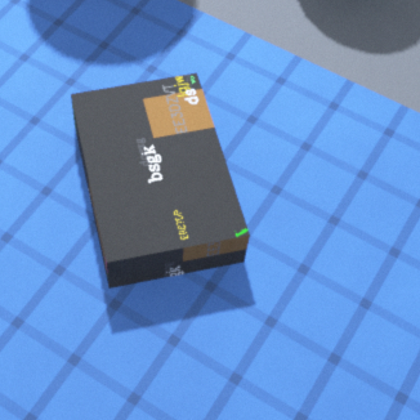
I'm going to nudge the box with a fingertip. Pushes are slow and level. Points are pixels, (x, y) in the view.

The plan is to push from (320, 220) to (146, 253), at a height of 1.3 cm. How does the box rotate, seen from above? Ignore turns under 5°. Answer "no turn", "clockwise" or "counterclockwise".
clockwise

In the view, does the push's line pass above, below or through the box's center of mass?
Below it

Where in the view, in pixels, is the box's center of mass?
(155, 175)
